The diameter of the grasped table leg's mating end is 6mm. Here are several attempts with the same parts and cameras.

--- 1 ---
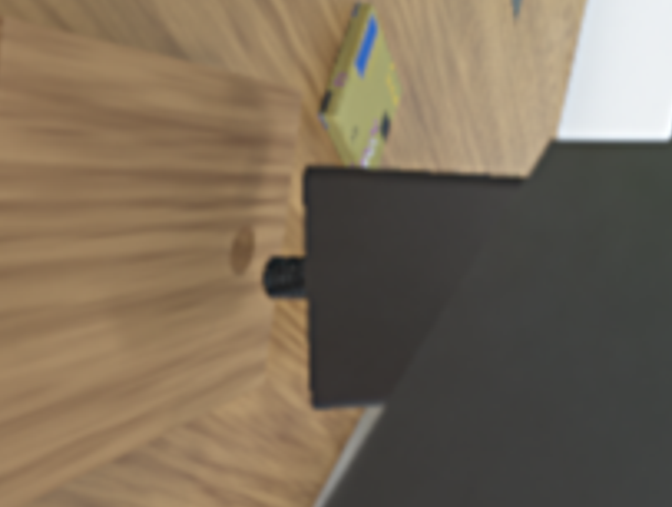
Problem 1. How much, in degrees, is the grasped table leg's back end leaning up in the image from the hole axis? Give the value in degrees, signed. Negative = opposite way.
9

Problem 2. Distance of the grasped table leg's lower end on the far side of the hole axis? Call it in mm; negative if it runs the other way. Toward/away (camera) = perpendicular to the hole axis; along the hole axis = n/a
-4.2

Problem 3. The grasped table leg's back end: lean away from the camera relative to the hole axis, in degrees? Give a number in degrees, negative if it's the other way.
-5

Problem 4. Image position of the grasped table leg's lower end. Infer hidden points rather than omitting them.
(272, 277)

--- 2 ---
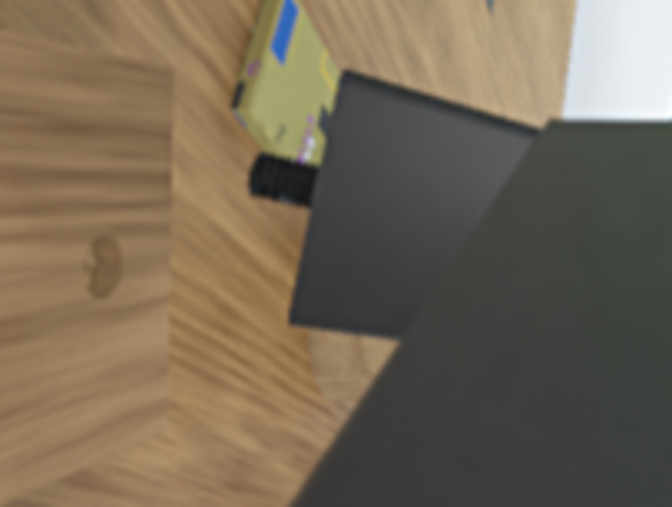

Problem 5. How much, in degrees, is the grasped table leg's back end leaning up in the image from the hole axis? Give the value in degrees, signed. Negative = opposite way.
-9

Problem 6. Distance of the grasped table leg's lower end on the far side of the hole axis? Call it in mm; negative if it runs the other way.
10.9

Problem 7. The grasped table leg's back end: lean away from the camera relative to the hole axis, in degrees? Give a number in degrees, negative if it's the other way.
6

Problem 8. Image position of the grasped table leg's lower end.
(257, 173)
